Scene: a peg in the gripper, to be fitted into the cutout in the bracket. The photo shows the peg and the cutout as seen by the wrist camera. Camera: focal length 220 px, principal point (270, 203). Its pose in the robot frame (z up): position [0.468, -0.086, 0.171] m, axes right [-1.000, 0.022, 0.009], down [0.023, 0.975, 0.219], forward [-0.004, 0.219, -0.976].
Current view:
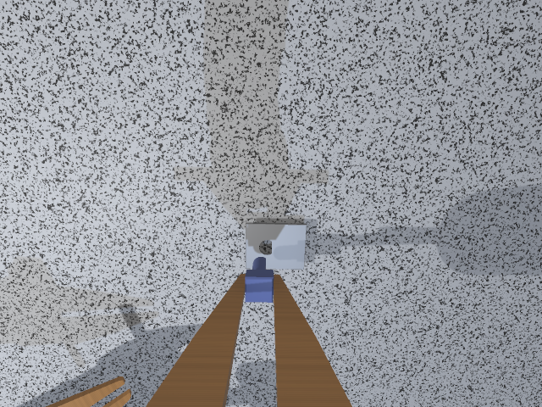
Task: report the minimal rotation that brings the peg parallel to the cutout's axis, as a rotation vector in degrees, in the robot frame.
[0, 0, 0]

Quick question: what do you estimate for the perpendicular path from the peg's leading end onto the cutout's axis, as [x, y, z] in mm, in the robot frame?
[-4.7, -6.0, 0.0]

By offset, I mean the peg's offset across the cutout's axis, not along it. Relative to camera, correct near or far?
Near

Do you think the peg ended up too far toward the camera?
No

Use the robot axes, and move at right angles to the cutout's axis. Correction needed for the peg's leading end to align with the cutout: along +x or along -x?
-x

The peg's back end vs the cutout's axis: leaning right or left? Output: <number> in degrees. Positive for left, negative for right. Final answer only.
0.0

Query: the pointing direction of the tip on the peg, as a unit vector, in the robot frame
[0.00, 0.00, -1.00]

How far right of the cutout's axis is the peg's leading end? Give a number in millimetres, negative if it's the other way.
-4.3
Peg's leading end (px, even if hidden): (261, 264)
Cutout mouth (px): (267, 247)
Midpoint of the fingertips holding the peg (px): (260, 276)
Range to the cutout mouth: 19.6 cm
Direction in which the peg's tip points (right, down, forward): [-0.01, -0.22, 0.98]
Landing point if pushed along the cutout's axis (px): (261, 254)
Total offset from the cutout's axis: 7.6 mm
